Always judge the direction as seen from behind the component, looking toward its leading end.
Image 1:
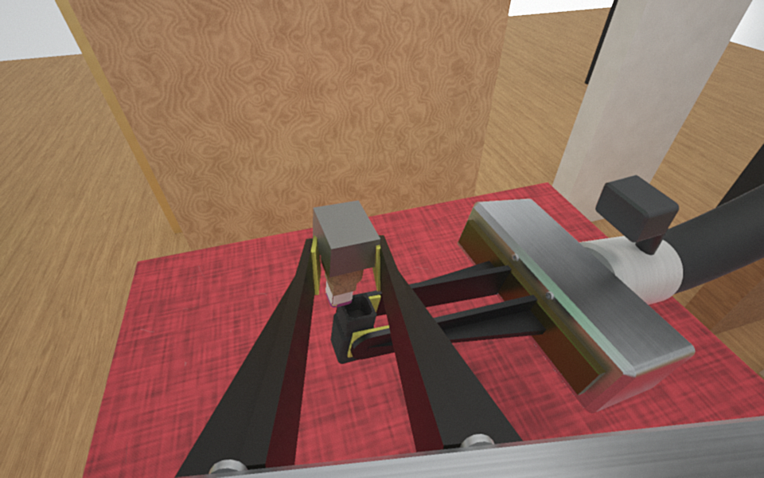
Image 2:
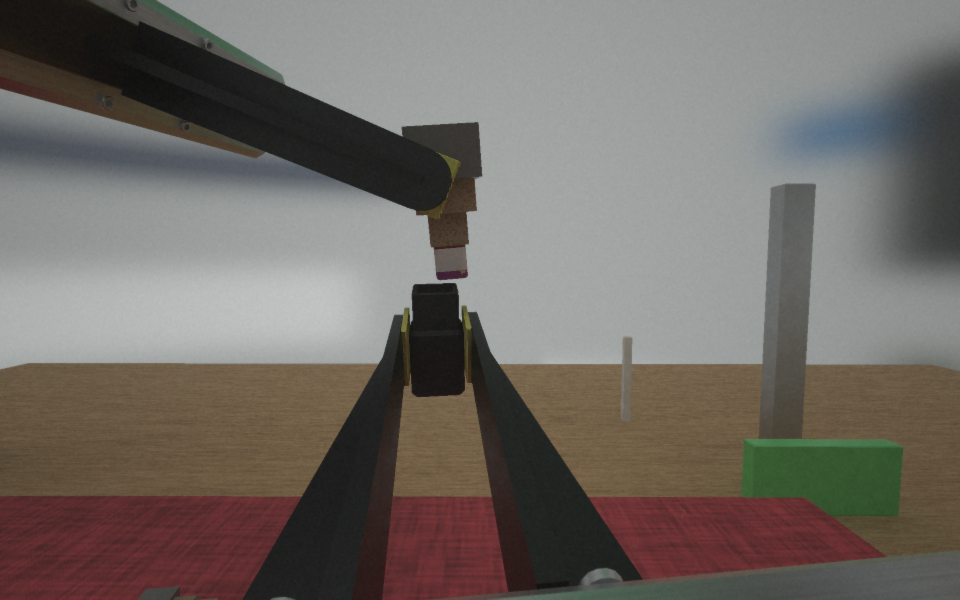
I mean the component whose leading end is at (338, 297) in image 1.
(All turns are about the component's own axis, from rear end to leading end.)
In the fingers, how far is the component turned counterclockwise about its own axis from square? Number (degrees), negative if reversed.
17
